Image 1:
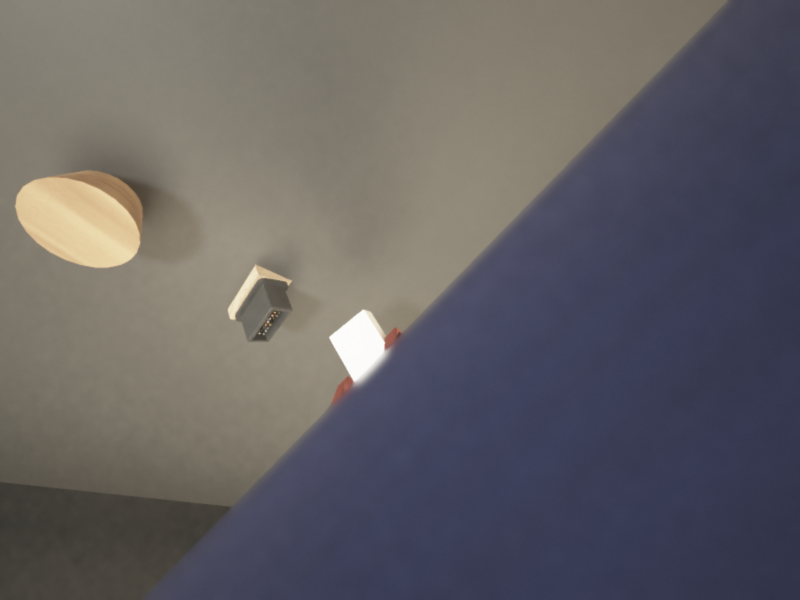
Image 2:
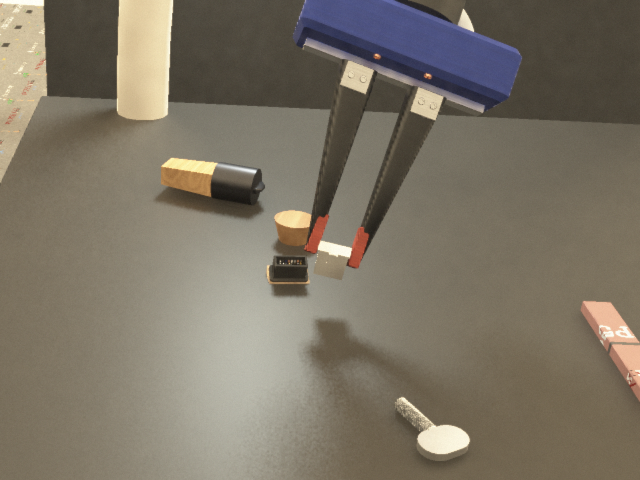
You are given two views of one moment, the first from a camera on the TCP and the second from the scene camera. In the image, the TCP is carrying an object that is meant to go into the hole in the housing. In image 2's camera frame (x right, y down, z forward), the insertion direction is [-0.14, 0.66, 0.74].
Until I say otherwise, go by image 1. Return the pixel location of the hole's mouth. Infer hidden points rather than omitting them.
[270, 326]
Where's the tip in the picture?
[349, 324]
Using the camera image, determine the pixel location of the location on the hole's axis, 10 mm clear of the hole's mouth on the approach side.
[276, 345]
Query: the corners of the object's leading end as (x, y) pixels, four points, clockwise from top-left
[329, 337], [363, 309], [370, 311], [337, 338]
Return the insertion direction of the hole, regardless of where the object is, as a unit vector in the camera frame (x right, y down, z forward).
[-0.44, -0.75, 0.50]
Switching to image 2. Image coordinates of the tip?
[328, 273]
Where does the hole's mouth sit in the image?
[290, 260]
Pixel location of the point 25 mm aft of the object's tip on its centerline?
[333, 252]
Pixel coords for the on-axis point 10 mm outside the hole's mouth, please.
[292, 250]
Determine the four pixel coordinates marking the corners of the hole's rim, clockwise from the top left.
[276, 256], [304, 256], [305, 264], [276, 264]
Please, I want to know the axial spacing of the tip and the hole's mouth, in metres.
0.0140 m
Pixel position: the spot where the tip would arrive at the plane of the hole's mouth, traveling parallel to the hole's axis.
[324, 286]
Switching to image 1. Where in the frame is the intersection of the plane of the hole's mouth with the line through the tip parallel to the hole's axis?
[337, 299]
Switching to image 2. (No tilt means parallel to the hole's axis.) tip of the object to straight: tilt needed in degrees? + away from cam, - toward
-9°
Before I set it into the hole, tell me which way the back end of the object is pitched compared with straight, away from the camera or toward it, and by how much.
Toward the camera by 9°
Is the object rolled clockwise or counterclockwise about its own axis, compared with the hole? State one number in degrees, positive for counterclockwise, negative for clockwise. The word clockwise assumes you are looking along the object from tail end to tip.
-16
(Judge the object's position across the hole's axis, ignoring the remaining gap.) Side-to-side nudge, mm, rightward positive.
-25.7 mm
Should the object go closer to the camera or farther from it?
Farther
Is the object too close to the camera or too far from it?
Too close
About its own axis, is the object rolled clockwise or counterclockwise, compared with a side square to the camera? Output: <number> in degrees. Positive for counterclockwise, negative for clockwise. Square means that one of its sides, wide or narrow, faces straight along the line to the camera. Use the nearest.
2
